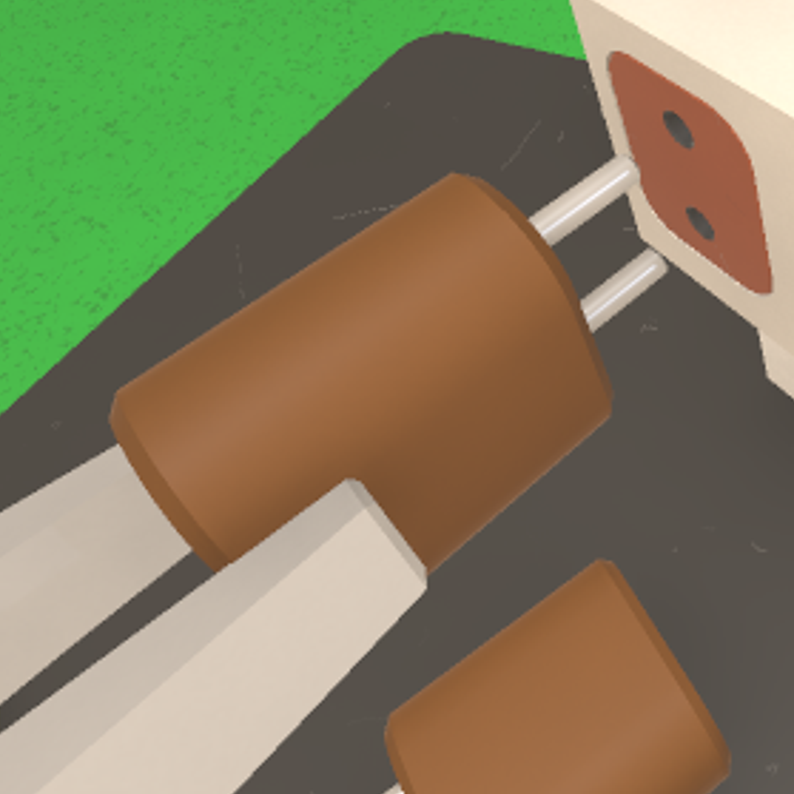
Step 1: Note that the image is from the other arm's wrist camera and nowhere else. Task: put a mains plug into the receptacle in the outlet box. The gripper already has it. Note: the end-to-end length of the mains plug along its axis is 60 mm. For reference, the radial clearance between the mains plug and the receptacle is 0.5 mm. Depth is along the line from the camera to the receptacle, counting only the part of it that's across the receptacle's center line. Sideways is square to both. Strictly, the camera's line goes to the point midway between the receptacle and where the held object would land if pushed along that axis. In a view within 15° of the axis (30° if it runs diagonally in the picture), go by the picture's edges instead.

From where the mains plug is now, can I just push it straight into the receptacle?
Yes. It's lined up and straight, so push it straight in.
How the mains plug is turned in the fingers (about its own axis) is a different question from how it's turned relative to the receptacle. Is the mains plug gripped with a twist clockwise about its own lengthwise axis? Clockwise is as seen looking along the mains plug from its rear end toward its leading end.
yes
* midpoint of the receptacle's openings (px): [689, 178]
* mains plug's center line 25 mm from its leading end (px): [493, 331]
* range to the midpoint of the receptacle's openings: 14.2 cm
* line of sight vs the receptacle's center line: 68°
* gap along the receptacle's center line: 8.1 mm
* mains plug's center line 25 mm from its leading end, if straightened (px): [493, 331]
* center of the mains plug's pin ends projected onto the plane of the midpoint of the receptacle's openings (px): [690, 181]
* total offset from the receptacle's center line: 0.4 mm
